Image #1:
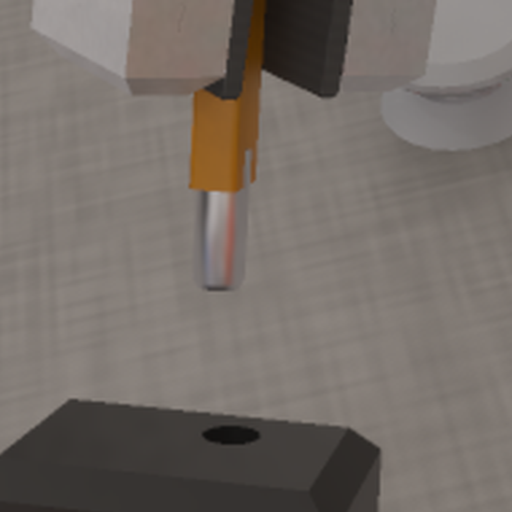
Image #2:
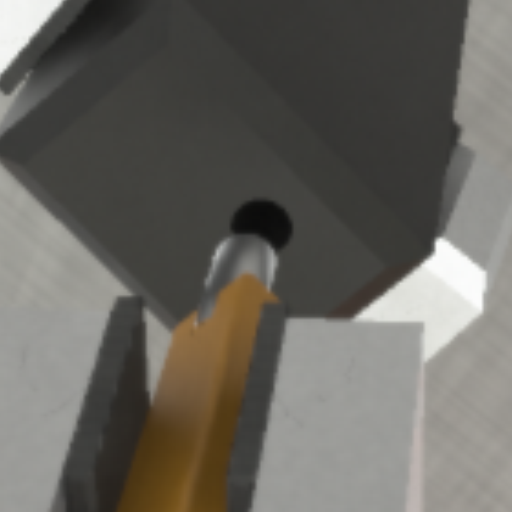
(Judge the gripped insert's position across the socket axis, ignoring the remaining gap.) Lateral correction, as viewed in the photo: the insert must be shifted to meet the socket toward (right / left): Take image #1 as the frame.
Right

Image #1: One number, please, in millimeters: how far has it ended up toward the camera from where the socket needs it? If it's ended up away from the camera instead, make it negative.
-3.6 mm

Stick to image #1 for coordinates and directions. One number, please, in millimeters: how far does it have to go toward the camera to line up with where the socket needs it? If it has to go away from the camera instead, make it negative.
+3.6 mm
